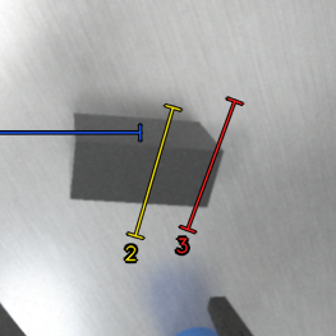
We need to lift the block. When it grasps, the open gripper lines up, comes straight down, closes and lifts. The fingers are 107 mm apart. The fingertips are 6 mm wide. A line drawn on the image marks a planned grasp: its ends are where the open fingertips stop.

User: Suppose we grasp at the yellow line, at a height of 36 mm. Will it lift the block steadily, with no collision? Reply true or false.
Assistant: true
